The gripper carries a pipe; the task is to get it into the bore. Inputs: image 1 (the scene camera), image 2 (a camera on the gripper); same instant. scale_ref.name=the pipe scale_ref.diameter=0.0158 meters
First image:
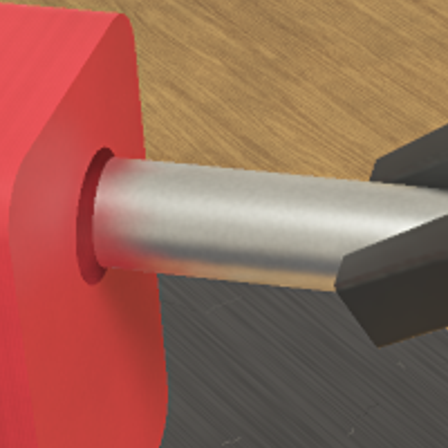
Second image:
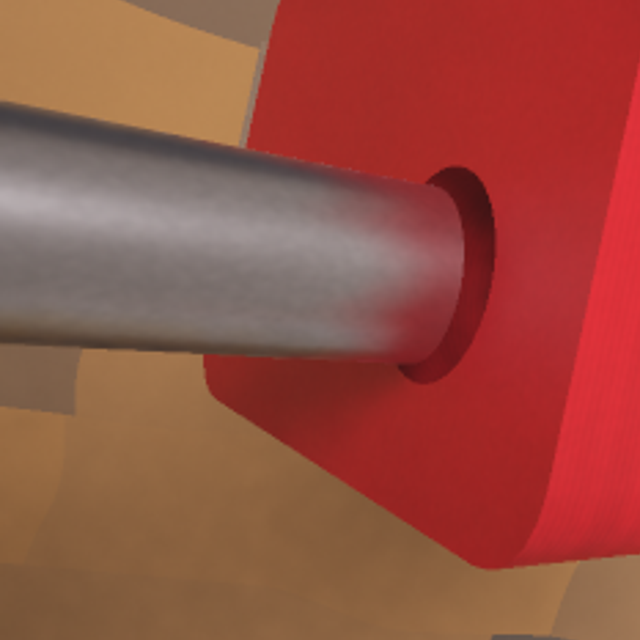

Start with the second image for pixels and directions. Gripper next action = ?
It's lined up and straight, so push it straight in.
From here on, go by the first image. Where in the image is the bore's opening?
(99,216)
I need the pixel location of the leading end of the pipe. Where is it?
(109,212)
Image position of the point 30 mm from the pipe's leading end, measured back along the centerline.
(315,233)
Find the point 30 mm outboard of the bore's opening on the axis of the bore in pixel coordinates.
(302,238)
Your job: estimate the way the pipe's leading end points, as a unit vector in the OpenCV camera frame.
[-0.98, -0.10, 0.17]
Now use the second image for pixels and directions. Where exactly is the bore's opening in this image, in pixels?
(436,273)
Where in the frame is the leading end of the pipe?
(419,274)
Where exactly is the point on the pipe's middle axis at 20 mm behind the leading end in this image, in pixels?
(79,232)
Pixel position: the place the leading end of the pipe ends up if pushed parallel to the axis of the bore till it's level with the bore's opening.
(440,277)
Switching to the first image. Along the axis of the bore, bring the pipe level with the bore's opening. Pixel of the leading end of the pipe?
(99,211)
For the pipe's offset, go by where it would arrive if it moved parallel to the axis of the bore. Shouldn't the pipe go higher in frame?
No
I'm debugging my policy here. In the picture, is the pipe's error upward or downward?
Upward
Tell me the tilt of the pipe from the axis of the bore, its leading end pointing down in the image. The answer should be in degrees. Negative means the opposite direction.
0
